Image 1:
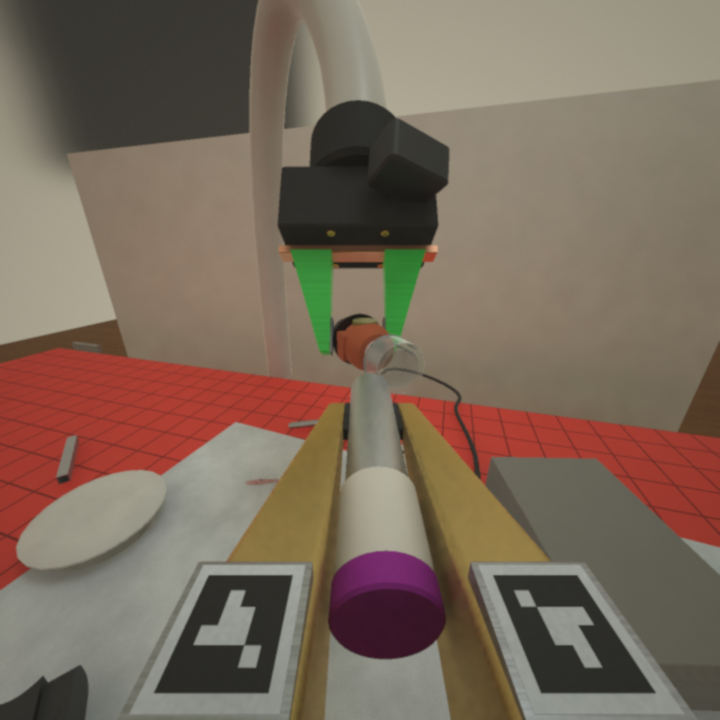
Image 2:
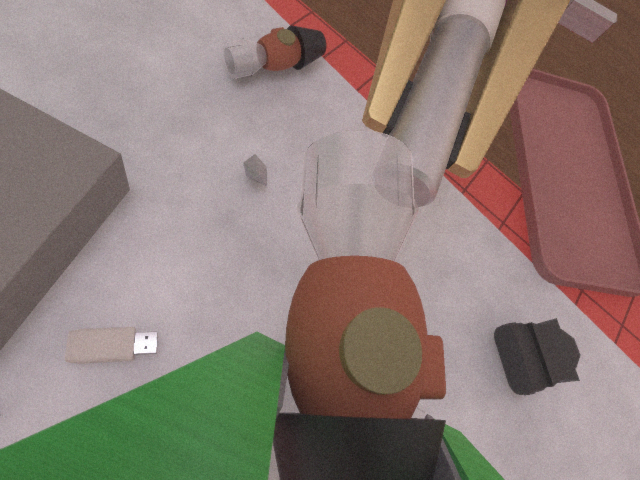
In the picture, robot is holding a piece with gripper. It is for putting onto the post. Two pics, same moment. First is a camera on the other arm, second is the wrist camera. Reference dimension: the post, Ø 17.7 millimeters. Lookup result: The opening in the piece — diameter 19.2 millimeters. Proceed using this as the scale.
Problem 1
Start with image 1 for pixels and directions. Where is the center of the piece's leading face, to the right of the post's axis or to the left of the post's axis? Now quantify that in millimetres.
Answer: 16 mm right
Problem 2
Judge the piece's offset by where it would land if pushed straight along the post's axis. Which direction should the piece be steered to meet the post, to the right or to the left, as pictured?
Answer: It should be steered to the left.
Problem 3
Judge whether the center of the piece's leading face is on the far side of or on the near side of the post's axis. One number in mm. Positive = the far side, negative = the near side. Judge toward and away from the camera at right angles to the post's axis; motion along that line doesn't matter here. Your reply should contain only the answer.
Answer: -5
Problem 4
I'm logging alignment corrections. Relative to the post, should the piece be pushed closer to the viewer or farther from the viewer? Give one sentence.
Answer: It should be pushed farther from the viewer.
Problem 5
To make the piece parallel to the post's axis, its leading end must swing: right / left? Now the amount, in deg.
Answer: 21° left
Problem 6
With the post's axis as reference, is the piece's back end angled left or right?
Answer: Left
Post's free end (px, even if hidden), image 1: (370,389)
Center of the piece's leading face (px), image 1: (401,369)
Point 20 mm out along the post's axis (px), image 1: (368,373)
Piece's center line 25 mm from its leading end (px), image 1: (378,354)
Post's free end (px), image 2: (401,190)
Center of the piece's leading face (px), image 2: (357,161)
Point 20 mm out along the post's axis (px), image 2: (377,253)
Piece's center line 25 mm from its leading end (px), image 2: (356,260)
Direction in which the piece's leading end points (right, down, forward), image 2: [0.04, -0.93, 0.38]
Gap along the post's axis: 5 mm
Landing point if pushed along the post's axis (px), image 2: (363,146)
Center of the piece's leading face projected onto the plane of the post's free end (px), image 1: (402,373)
